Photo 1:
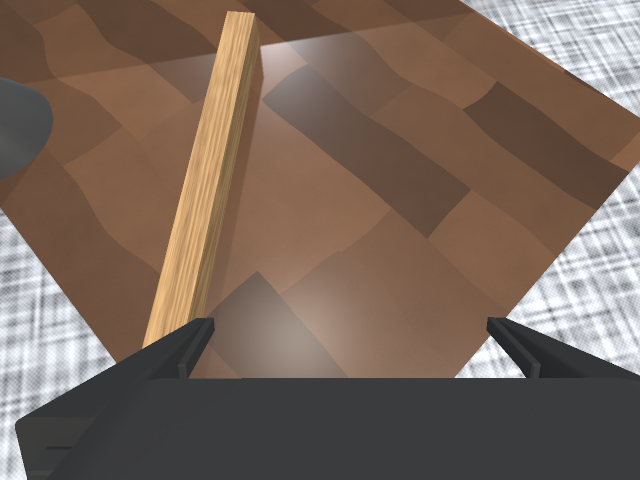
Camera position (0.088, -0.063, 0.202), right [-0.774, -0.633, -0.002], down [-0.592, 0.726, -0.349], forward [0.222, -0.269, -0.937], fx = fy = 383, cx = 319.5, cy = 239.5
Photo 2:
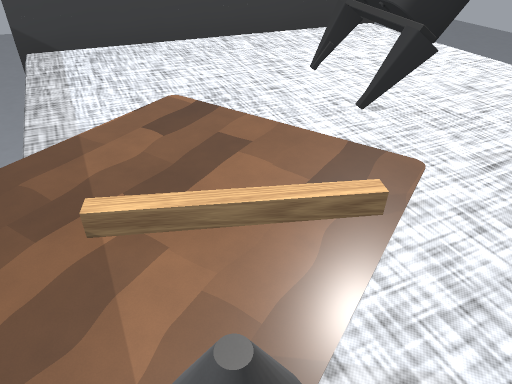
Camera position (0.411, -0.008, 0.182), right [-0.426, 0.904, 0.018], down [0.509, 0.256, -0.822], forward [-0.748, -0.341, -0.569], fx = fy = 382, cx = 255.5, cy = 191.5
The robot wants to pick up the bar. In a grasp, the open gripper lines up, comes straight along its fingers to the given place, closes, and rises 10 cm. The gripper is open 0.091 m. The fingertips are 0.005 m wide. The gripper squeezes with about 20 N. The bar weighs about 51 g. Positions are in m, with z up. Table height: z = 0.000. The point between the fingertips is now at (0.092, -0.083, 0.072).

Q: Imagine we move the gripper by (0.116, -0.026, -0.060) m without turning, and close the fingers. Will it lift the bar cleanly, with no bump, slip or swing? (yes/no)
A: yes
